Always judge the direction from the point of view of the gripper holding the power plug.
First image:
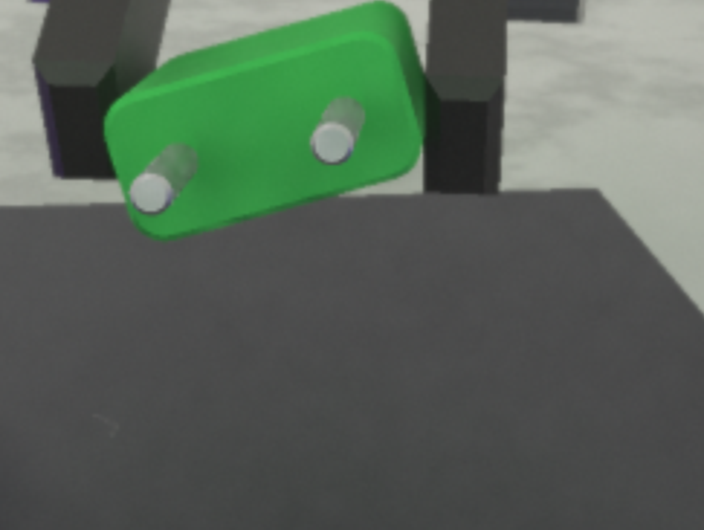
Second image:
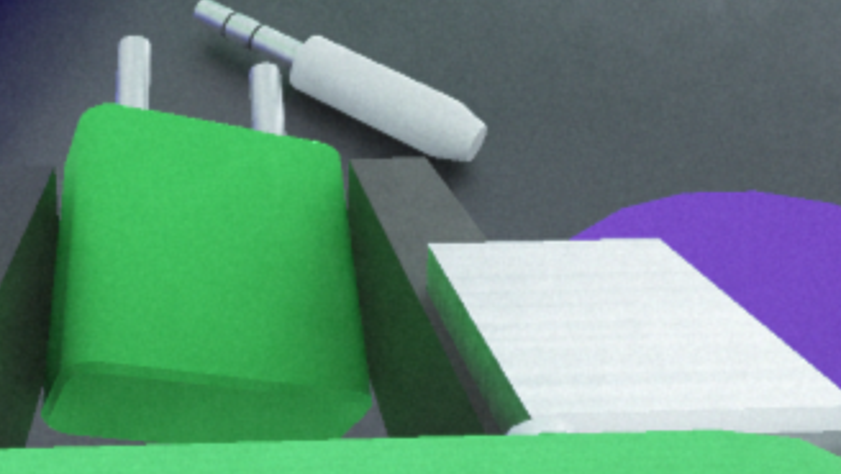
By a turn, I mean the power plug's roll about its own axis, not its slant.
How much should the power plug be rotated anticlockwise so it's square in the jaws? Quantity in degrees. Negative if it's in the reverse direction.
+17.9
